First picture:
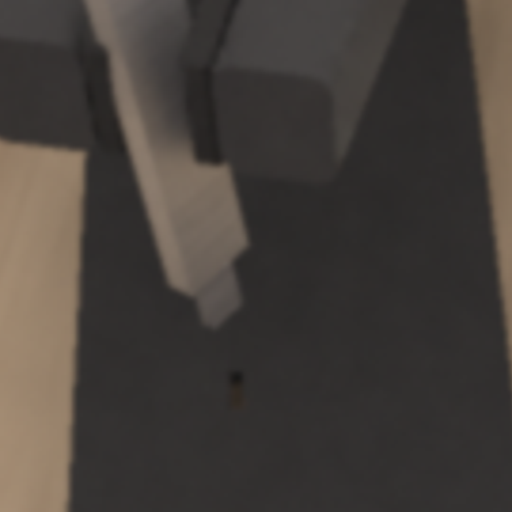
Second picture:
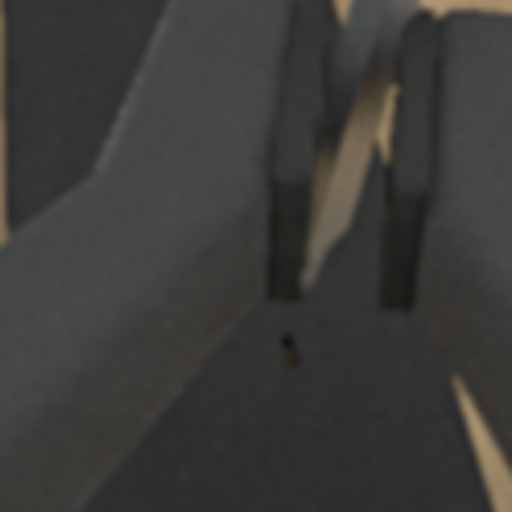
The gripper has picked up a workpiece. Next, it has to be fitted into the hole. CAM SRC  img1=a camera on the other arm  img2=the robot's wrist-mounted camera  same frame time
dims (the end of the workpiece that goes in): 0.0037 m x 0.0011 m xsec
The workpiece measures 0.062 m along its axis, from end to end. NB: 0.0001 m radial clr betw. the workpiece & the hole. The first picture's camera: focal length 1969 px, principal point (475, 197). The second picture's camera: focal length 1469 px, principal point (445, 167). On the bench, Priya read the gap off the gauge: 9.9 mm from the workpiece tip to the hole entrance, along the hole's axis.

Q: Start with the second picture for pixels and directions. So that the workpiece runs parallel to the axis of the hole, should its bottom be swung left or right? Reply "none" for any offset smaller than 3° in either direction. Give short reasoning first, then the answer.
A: Bottom at (300, 285)
30 mm back along its center line: (374, 42)
If it were straight, that would be at (331, 2)
The difference has a component of 45.6 px right
At about 13.56 px/mm, that's 45.6 / 13.56 = 3.4 mm
Its upper end leans asin(3.4 / 30) = 7° that way, so its bottom points left
=> Right
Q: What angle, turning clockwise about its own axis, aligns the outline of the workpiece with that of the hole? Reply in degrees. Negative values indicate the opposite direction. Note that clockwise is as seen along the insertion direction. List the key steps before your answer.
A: Across its bottom, its midline runs from (295, 281) to (305, 288)
Matched to the hole, that would run from (294, 285) to (306, 285)
So it's rolled about 42° clockwise
=> -42
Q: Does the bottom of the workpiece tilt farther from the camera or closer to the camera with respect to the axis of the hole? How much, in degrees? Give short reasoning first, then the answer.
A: If it were straight, the workpiece would be seen about 45° from end-on
It's seen about 38° from end-on
Its upper end leans 45 - 38 = 7° closer to the camera, so its bottom points farther from the camera
=> 7° farther
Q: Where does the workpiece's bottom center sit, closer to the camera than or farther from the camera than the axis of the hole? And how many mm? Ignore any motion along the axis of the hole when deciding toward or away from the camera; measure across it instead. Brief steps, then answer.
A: The second picture: bottom at (300, 285), hole at (289, 350)
The first picture: bottom at (222, 314), hole at (235, 390)
Let g be the gap along the axis, d the offset away from the second picture's camera, and s the offset to the right in the second picture
s ≈ 0.3 mm
In the second picture it looks 5.8 mm out along the axis: 0.68 g + 0.73 d = 5.8
In the first picture it looks 6.7 mm out along the axis: 0.57 g - 0.76 d + 0.31 s = 6.7
Solving: g = 9.9 mm, d = -1.3 mm
=> 1.3 mm closer
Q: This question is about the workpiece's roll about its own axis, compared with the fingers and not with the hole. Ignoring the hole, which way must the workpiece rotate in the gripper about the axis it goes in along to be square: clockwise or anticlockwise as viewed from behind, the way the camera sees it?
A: anticlockwise
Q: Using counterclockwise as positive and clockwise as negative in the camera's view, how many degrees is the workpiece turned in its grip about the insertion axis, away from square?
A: -28°
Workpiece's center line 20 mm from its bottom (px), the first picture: (174, 139)
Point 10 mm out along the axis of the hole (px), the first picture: (223, 325)
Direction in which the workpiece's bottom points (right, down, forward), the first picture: [0.11, 0.74, 0.67]
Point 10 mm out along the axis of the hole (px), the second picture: (297, 273)
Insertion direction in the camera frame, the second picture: [-0.14, 0.76, 0.63]
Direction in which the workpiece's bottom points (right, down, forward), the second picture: [-0.25, 0.65, 0.71]
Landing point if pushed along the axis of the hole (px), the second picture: (292, 360)
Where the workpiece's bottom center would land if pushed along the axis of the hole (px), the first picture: (235, 378)
